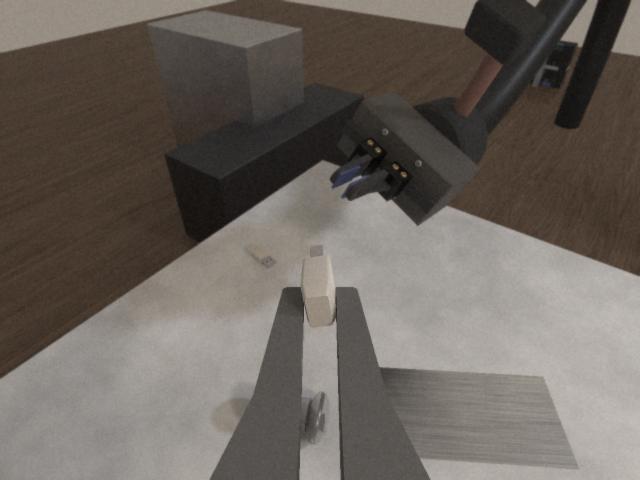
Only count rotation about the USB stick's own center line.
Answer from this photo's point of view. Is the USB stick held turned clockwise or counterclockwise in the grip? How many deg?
counterclockwise, 9 deg
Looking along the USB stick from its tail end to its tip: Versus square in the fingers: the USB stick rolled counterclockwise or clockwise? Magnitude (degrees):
counterclockwise, 9 deg
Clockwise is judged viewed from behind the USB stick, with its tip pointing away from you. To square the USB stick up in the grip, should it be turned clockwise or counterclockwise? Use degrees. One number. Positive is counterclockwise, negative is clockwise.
-9
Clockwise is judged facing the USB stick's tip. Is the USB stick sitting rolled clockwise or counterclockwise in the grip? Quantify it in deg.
clockwise, 9 deg
